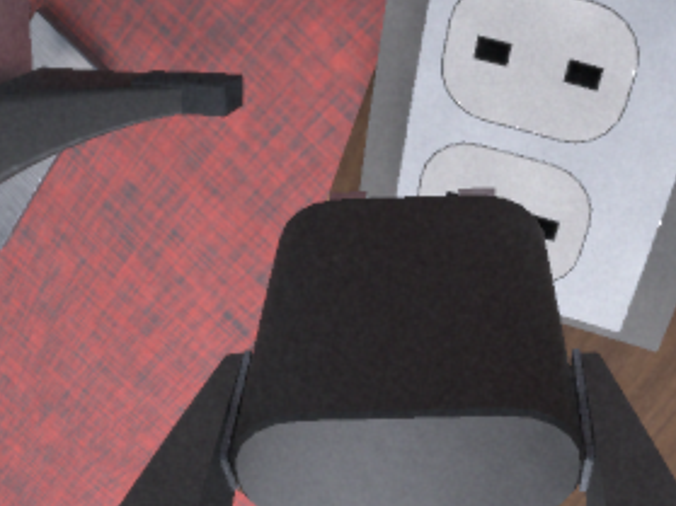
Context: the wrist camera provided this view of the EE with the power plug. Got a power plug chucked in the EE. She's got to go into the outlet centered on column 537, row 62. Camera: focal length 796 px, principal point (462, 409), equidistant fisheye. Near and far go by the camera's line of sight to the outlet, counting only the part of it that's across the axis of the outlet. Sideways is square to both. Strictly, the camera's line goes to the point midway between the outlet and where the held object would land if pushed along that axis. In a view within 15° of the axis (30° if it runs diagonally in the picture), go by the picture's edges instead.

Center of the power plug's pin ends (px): (413, 197)
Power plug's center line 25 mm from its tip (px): (410, 286)
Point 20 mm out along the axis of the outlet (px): (524, 86)
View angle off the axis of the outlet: 17.0°
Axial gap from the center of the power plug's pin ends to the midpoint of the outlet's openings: 62.6 mm
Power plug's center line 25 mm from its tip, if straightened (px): (366, 268)
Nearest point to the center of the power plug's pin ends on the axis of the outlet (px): (483, 158)
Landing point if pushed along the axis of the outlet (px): (485, 92)

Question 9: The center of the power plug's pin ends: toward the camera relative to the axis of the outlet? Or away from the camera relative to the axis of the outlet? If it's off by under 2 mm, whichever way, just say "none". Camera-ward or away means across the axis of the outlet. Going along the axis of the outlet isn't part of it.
Away

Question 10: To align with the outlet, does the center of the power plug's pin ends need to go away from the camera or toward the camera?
Toward

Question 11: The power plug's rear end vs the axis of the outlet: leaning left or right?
Right

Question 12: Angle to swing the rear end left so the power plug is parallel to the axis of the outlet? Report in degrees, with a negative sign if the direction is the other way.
+16.4

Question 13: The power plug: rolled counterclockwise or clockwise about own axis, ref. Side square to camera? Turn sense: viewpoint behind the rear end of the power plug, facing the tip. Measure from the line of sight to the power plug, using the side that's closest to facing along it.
Counterclockwise

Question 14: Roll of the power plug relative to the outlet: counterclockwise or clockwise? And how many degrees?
Counterclockwise, 10.0°
